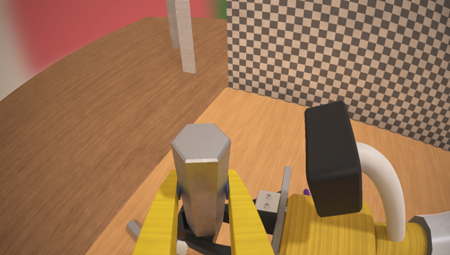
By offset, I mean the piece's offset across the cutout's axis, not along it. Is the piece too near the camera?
Yes
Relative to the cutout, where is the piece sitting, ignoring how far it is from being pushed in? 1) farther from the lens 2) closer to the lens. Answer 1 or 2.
2
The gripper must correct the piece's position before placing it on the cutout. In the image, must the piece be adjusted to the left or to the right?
To the left
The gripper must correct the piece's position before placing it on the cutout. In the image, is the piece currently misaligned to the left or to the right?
To the right
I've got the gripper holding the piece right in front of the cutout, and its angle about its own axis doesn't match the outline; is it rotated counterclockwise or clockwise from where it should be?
It's rotated 22° counterclockwise from where it should be.
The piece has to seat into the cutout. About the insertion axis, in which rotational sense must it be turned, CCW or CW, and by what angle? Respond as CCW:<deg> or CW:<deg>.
CW:22
